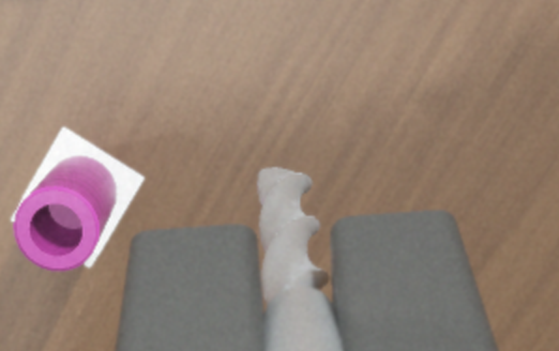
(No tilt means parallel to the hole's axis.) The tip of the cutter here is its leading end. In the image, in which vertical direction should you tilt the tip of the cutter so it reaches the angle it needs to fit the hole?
Down

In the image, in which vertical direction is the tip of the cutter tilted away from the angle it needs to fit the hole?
Up

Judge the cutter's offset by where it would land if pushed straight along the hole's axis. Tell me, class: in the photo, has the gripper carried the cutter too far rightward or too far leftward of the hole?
It has carried it too far rightward.

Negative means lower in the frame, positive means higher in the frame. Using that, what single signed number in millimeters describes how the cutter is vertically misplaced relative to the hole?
+6.7 mm

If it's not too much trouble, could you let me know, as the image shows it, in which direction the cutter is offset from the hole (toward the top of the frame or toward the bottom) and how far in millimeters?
Toward the top of the frame, 6.7 mm
